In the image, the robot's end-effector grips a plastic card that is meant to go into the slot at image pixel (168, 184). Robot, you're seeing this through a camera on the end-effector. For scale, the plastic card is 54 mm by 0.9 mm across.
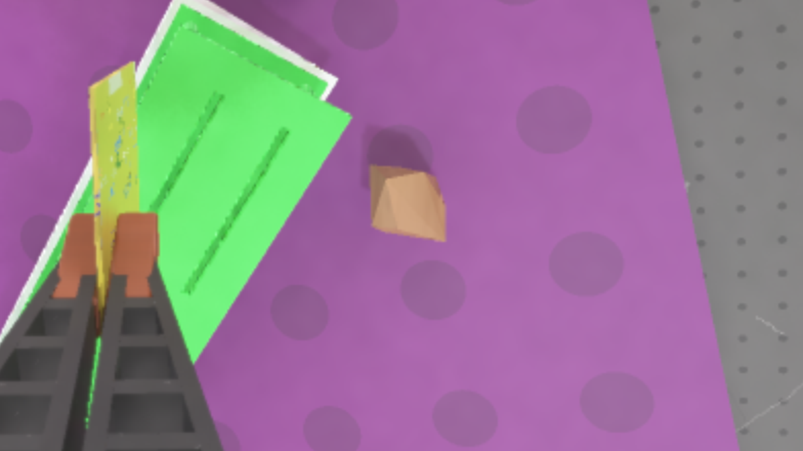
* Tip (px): [136, 167]
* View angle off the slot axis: 21°
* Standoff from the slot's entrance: 5.2 mm
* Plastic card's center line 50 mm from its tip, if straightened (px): [122, 253]
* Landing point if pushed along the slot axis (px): [137, 160]

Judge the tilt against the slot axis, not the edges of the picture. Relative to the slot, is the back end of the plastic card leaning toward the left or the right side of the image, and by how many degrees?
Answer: Toward the left side, 2 degrees

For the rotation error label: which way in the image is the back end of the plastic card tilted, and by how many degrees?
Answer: Left, 2°

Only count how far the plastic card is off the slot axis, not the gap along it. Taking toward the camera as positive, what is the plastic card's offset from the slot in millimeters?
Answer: 5.6 mm

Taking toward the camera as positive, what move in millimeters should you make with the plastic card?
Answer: -5.6 mm

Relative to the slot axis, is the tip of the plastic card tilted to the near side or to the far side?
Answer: Far side

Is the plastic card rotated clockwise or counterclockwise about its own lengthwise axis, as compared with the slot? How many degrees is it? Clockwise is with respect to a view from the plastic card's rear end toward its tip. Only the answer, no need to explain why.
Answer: Counterclockwise, 29°

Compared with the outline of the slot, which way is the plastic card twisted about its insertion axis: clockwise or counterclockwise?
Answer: It's twisted counterclockwise.

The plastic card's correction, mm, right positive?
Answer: 8.9 mm

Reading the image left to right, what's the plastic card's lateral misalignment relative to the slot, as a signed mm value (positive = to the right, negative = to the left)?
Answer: -8.9 mm
